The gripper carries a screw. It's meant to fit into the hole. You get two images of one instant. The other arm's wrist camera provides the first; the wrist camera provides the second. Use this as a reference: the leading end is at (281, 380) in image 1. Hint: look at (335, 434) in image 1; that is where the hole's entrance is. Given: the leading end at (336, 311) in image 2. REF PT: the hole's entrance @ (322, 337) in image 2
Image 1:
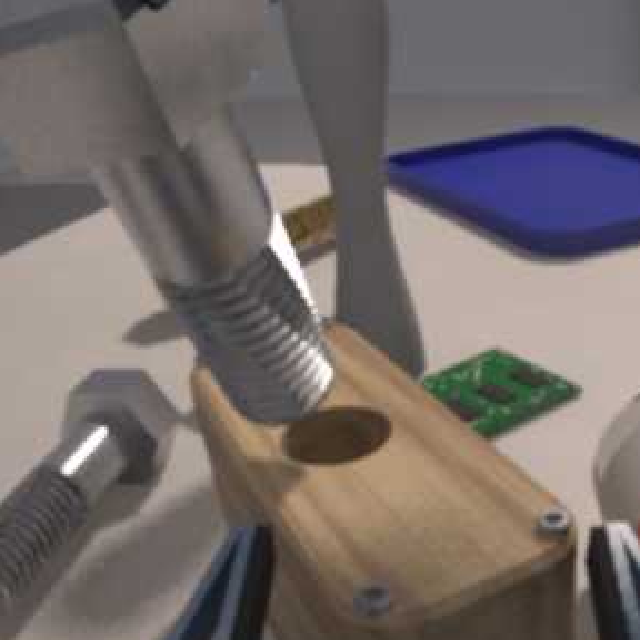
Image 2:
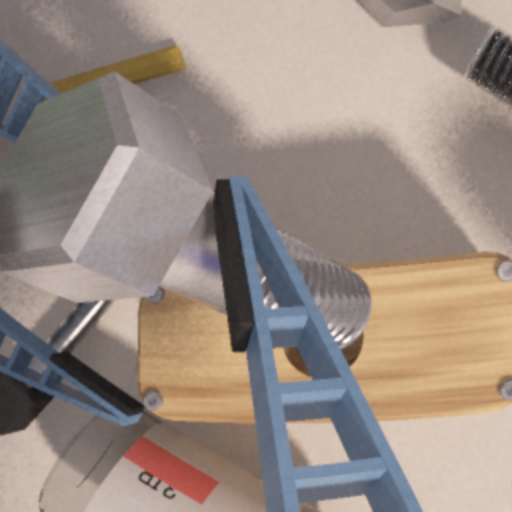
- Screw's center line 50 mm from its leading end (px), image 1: (179, 173)
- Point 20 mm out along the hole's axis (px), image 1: (318, 332)
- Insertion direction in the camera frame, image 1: [0.09, 0.88, 0.46]
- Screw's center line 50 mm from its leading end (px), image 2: (194, 243)
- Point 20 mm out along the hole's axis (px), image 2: (311, 342)
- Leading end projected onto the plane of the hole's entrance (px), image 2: (340, 310)
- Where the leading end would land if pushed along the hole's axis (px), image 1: (292, 434)
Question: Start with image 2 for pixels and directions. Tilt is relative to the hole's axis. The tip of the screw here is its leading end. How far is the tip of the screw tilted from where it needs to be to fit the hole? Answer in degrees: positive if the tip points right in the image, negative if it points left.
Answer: +24°
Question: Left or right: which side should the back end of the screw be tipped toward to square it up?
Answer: Right
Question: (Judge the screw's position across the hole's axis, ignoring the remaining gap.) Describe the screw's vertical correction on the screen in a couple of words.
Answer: Move it down
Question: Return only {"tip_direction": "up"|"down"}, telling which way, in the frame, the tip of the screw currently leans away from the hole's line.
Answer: {"tip_direction": "down"}
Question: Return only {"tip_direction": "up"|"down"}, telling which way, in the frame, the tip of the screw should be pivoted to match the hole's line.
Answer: {"tip_direction": "up"}
